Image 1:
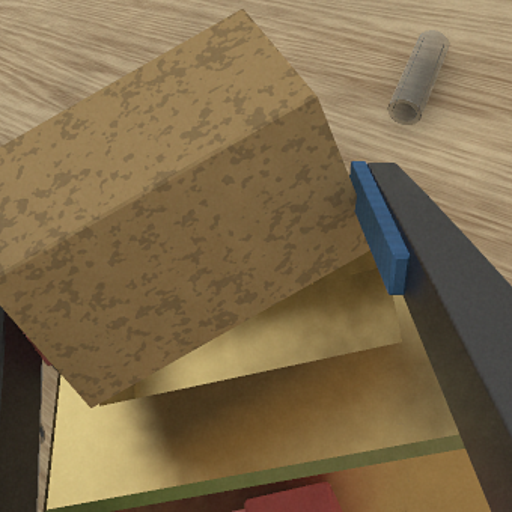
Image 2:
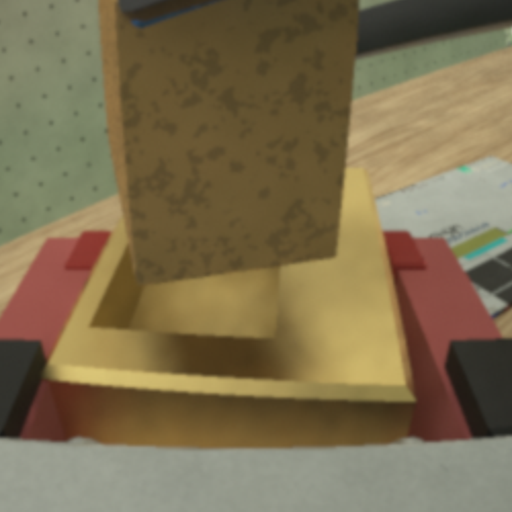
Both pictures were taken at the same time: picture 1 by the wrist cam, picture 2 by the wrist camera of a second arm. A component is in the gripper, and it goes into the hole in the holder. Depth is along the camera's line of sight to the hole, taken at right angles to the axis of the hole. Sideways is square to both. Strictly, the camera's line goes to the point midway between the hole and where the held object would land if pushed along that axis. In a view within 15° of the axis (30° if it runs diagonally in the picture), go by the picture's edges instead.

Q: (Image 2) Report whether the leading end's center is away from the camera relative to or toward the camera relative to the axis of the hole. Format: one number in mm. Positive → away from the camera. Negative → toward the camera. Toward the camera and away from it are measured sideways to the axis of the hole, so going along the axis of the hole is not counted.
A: -2.4

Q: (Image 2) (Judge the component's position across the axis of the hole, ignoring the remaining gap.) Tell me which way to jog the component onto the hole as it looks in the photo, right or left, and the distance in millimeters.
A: Right, 0.7 millimeters

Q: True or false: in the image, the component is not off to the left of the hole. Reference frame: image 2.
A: False

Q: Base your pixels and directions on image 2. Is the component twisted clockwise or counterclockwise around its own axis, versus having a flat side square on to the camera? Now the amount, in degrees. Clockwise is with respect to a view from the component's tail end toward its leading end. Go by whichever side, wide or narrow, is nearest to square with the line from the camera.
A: counterclockwise, 11°

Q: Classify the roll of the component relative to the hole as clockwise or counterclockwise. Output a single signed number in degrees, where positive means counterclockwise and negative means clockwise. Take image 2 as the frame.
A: 20

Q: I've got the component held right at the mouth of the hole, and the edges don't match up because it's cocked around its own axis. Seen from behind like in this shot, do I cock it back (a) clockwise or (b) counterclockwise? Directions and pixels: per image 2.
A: a

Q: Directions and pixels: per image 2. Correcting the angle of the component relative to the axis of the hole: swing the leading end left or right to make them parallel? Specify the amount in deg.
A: right, 1°

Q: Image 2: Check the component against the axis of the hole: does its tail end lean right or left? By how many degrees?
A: right, 1°

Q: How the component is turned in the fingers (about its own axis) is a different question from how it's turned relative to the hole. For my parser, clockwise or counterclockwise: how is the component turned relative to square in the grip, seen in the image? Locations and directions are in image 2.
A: counterclockwise

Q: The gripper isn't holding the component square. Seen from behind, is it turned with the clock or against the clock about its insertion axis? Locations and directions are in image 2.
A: It's turned against the clock.
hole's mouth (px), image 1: (240, 309)
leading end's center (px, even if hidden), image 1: (205, 274)
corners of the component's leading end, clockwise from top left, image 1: (56, 297), (304, 156), (374, 247), (93, 406)
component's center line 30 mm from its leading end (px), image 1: (139, 165)
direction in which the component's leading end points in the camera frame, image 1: [0.39, 0.66, 0.64]
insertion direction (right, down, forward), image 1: [0.38, 0.67, 0.63]
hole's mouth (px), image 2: (205, 237)
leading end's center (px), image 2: (198, 186)
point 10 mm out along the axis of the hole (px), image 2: (203, 189)
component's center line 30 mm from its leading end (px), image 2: (195, 14)
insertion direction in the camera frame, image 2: [0.00, 0.84, 0.55]
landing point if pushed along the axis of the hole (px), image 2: (201, 244)
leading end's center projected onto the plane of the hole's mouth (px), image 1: (227, 311)

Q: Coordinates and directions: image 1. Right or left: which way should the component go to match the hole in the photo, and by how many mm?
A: Right, 2.2 mm

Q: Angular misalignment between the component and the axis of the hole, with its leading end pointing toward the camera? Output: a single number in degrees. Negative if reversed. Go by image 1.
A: -1
